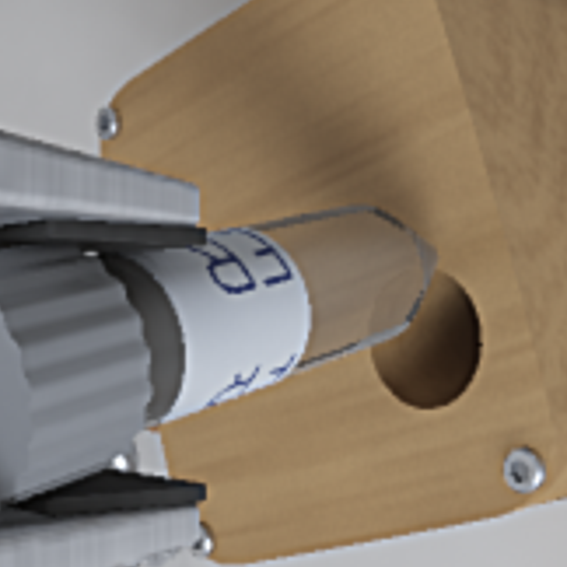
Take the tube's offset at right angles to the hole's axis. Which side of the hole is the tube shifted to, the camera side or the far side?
The camera side, 3.4 mm.
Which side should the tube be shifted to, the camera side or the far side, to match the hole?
The far side, 3.4 mm.
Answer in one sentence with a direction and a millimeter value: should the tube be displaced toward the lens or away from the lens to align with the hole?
It should be displaced 3.4 mm away from the lens.
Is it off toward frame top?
Yes
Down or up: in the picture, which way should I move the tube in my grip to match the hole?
down
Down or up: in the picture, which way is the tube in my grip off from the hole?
up
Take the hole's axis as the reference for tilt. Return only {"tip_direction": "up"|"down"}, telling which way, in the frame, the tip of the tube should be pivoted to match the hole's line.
{"tip_direction": "down"}
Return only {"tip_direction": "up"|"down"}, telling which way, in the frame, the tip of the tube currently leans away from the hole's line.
{"tip_direction": "up"}
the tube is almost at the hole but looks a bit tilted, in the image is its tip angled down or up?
its tip is angled up.
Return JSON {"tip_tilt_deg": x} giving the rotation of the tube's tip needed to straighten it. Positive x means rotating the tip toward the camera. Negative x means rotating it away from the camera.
{"tip_tilt_deg": 7}
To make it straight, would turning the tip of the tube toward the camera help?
Yes
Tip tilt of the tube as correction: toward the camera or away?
As correction, the tip should be tilted 7° toward the camera.
